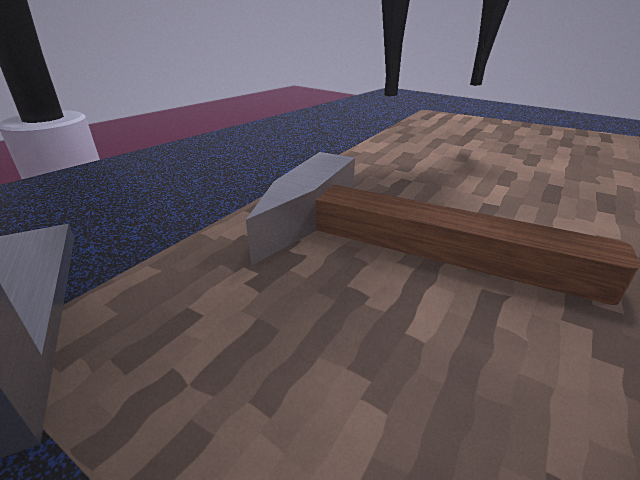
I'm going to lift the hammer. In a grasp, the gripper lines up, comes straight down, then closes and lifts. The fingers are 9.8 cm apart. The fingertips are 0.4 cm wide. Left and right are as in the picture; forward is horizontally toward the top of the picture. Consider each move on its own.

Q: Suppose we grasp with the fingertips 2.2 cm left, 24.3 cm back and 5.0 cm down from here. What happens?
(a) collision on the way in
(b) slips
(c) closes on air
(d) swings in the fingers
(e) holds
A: a

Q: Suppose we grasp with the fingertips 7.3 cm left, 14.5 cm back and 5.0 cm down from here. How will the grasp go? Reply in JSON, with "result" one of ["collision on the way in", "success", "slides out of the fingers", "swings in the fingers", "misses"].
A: {"result": "swings in the fingers"}

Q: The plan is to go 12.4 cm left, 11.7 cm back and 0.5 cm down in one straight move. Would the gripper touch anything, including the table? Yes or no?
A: No
